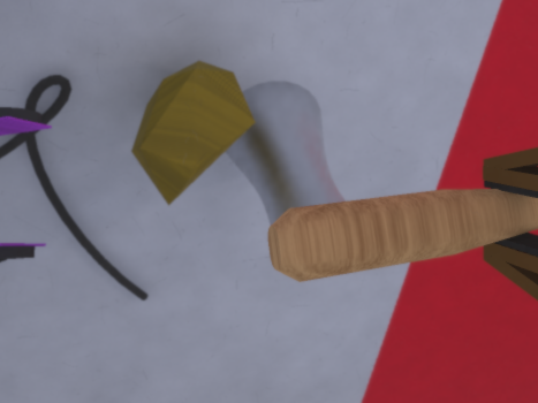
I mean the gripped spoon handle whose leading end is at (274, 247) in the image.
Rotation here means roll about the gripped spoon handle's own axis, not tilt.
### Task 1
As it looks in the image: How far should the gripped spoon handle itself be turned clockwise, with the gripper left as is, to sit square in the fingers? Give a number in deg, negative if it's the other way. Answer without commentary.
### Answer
+15.0
